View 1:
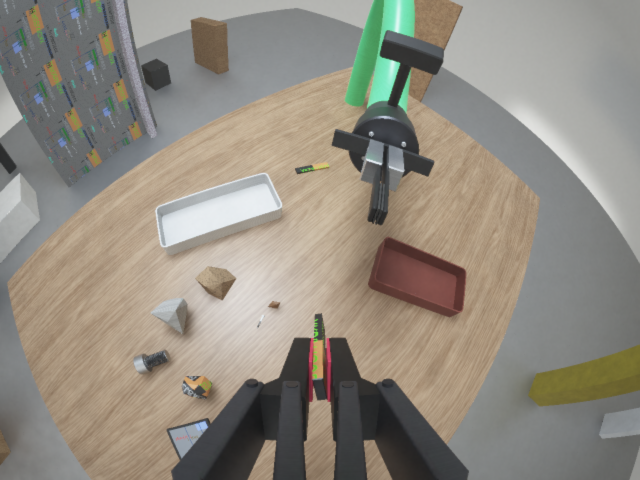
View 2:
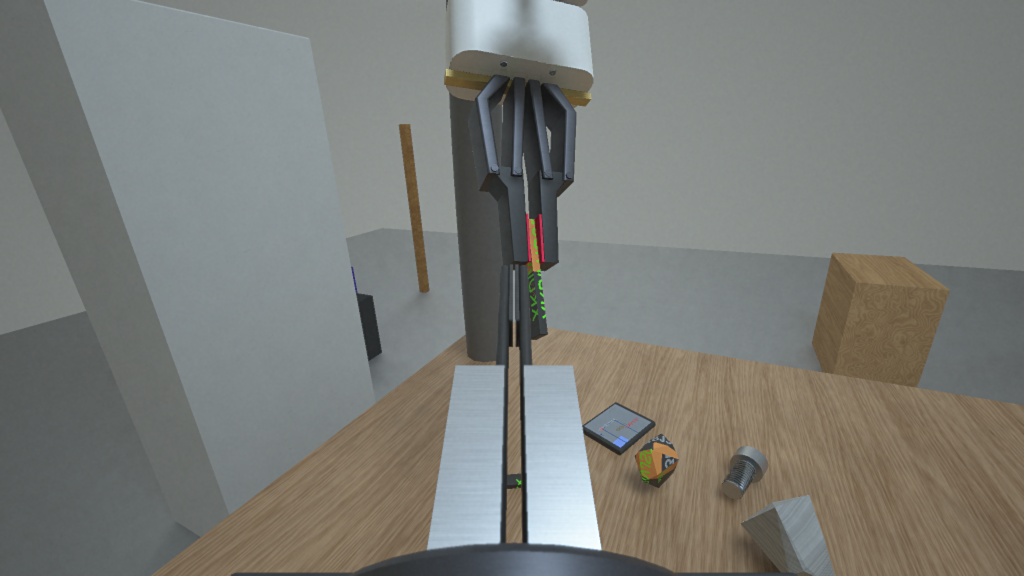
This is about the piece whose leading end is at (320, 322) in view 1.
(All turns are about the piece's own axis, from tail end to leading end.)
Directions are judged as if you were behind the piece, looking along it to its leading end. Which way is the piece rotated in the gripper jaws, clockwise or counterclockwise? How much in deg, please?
Counterclockwise, 9.4°
